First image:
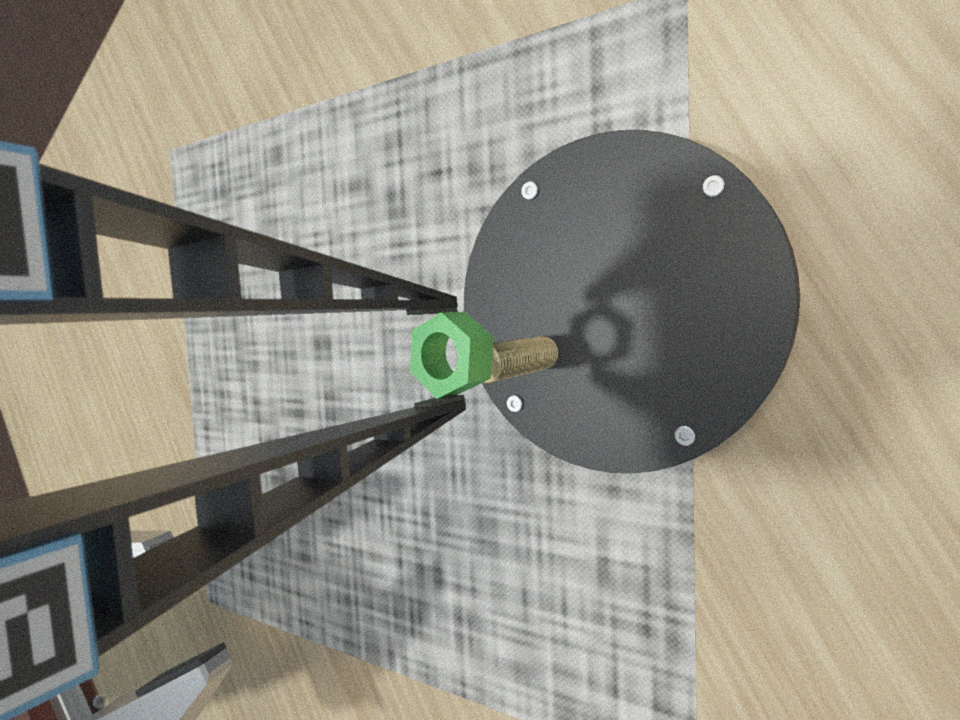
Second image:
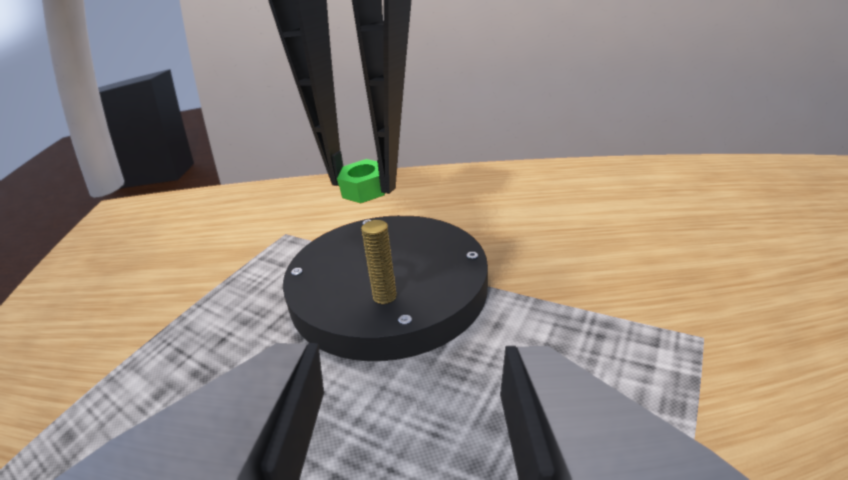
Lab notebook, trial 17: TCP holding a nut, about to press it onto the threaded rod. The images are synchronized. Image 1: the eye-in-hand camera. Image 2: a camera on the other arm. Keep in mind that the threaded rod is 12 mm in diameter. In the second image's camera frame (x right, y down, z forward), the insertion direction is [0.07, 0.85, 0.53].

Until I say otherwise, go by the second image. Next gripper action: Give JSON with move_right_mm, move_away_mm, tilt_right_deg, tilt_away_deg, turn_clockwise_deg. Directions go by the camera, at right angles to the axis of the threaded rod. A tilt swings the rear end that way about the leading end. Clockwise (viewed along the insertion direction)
{"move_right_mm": 1.5, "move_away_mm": -5.2, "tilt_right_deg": 3, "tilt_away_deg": 3, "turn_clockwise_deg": 0}
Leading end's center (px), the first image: [463, 353]
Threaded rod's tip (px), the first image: [483, 363]
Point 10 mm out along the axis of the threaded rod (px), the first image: [464, 367]
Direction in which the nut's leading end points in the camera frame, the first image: [0.59, -0.08, 0.80]
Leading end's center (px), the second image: [365, 190]
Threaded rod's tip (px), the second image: [374, 225]
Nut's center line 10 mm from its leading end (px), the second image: [361, 171]
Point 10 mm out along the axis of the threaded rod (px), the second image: [371, 206]
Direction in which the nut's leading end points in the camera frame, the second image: [0.12, 0.81, 0.58]
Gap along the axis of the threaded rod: 15.2 mm
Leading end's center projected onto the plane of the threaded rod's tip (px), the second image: [370, 220]
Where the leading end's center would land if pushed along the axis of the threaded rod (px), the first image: [492, 348]

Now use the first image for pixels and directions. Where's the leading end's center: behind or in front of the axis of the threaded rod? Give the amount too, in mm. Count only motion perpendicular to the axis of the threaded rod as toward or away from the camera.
In front, 3.8 mm
